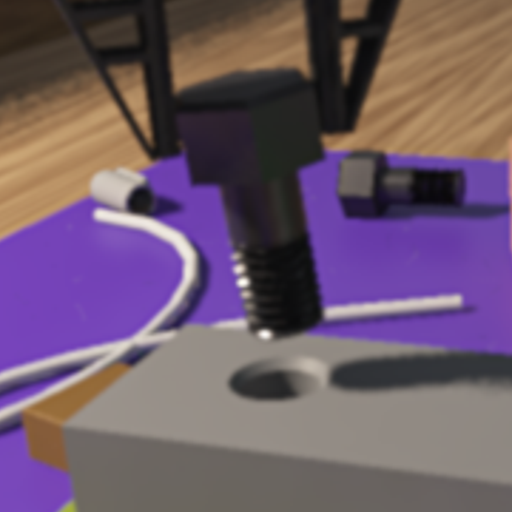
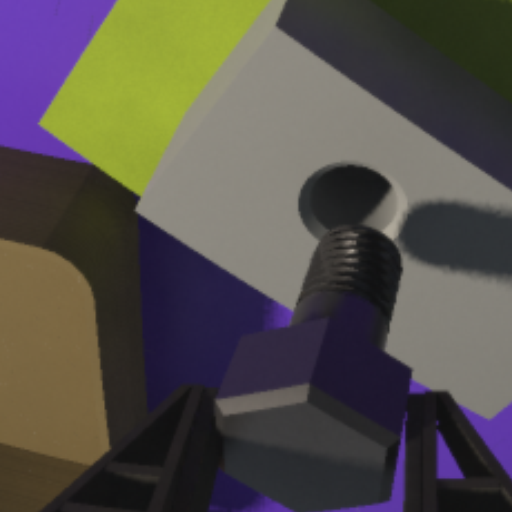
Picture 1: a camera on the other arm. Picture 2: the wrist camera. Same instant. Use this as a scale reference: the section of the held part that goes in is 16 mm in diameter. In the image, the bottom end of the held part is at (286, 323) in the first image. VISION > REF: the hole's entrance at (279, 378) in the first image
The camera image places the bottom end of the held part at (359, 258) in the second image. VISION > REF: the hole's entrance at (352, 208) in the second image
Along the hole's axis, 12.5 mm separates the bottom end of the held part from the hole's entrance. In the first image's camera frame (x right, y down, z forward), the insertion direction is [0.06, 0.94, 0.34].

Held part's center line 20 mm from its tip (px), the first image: (268, 228)
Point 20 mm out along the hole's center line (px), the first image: (271, 285)
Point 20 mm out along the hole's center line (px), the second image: (344, 273)
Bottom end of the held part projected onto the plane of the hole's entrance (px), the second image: (363, 218)
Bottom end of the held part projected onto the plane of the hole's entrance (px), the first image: (292, 381)
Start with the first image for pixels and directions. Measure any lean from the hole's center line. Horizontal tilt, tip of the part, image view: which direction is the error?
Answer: Right
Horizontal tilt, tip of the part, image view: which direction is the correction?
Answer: Left
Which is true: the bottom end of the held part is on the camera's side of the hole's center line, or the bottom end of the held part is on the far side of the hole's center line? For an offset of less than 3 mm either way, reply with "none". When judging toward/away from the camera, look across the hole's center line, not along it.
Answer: none
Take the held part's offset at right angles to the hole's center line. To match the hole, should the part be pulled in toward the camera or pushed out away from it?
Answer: Pushed out
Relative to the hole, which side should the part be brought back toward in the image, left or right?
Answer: Left
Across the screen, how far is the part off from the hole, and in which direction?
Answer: 2.4 mm to the right
